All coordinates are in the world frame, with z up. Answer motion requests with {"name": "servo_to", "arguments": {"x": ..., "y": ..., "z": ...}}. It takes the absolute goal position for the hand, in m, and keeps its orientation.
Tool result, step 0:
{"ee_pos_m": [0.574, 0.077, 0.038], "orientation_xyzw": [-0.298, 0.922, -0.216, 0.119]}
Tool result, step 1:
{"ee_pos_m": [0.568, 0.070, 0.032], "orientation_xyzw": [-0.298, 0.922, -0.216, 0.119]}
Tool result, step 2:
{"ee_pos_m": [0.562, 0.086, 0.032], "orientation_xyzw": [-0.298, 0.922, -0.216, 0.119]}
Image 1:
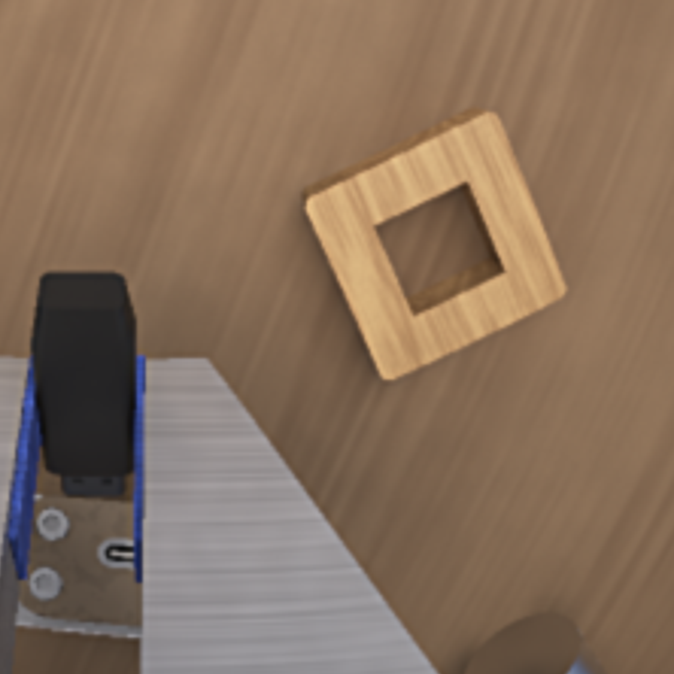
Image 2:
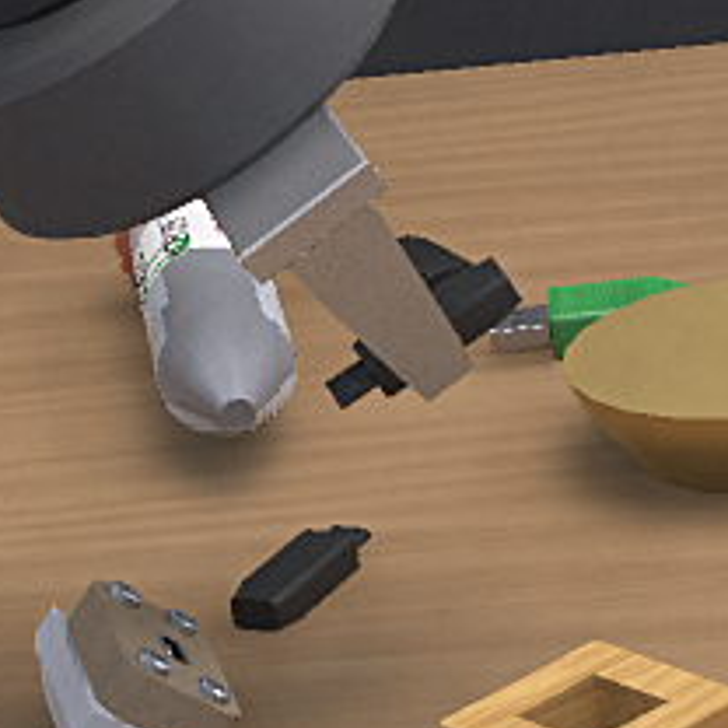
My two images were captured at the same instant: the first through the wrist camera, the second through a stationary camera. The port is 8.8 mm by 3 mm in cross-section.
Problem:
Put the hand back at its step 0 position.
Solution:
{"name": "servo_to", "arguments": {"x": 0.574, "y": 0.077, "z": 0.038}}

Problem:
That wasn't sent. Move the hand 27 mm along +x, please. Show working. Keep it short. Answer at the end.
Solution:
Now at [0.562, 0.086, 0.032]
Move by [0.027, 0.000, 0.000]
x: 0.562 + 0.027 = 0.589
y: 0.086 + 0.000 = 0.086
z: 0.032 + 0.000 = 0.032
=> {"name": "servo_to", "arguments": {"x": 0.589, "y": 0.086, "z": 0.032}}
